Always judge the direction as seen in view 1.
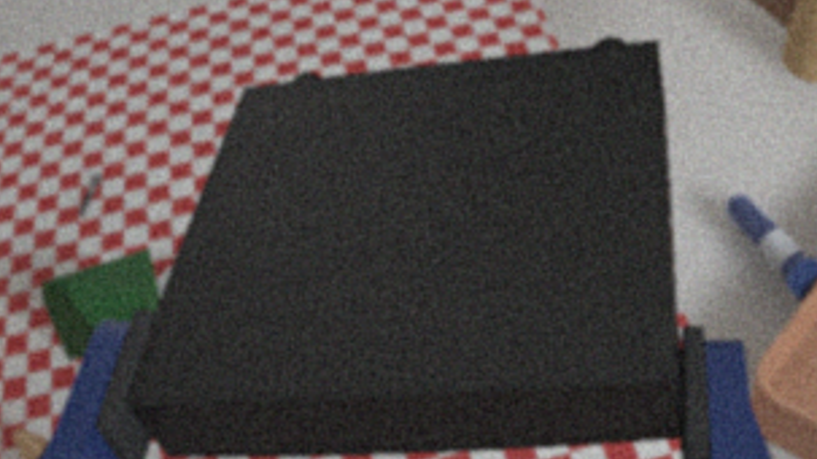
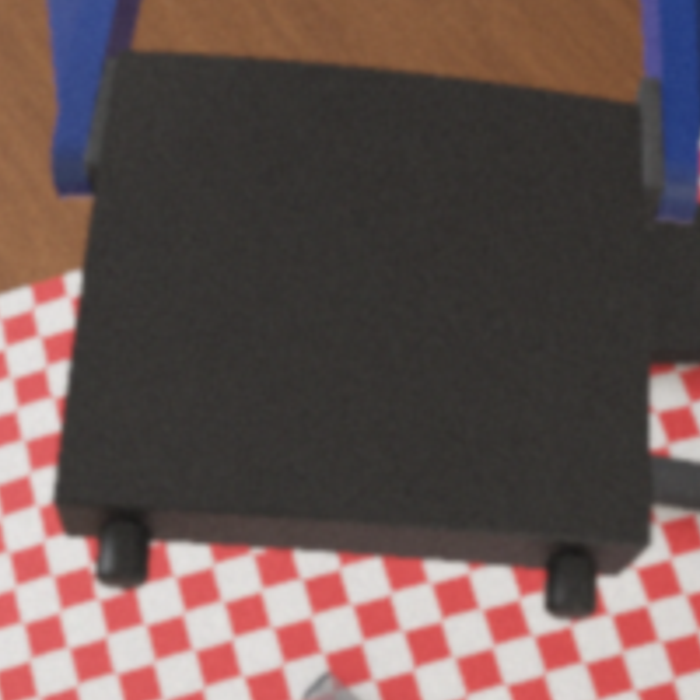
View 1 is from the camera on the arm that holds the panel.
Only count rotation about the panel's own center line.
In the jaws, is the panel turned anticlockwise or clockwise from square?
Anticlockwise
